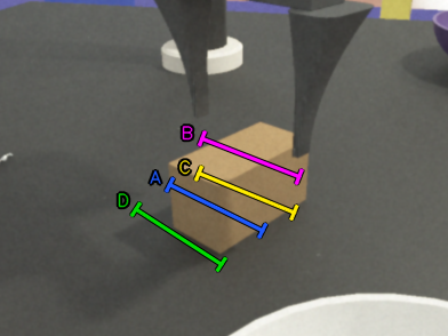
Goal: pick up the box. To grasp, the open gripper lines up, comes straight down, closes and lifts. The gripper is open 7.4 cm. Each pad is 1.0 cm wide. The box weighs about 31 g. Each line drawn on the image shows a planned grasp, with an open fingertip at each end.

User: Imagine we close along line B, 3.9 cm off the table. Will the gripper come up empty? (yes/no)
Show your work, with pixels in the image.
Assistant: Open fingertips: [202, 138] and [299, 176]
Way in: clear.
The fingers overlap it by 0.3 cm from their tips.
Width at the pads: 3.7 cm
Once gripped, the pads press on it head-on.
Weight: about 31 g
Center of mass: [241, 182], 0.2 cm horizontally from the middle of where it's gripped
The pads can hold that.
Answer: no
